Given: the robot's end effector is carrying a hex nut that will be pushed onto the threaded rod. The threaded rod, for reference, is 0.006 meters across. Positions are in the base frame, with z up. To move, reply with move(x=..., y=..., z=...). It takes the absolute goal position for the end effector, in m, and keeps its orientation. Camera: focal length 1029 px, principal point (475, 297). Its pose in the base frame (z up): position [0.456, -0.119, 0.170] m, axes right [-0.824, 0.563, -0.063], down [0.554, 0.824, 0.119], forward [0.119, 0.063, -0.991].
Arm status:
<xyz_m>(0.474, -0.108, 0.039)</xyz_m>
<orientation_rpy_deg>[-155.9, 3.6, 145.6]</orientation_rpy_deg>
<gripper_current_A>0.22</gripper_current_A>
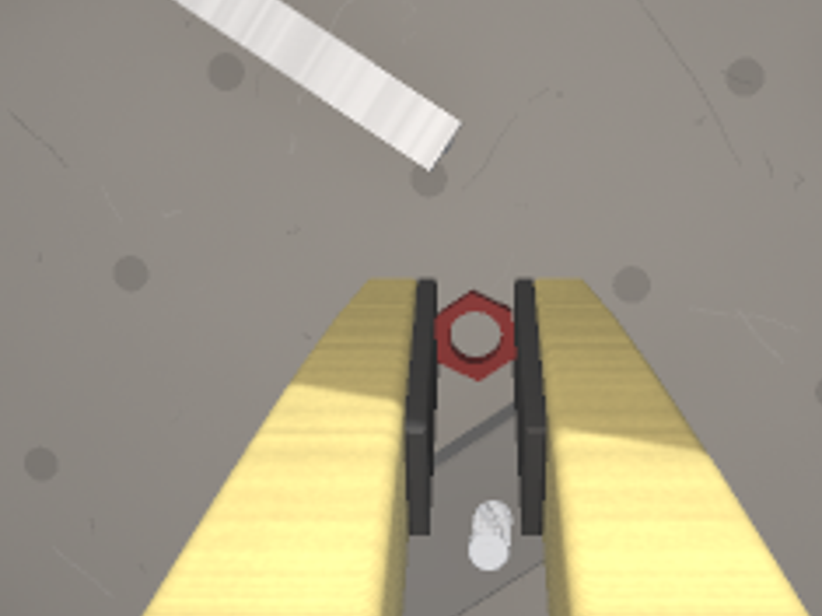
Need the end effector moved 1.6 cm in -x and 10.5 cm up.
move(x=0.458, y=-0.108, z=0.144)

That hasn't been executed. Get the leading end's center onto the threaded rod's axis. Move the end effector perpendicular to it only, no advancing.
move(x=0.492, y=-0.079, z=0.039)
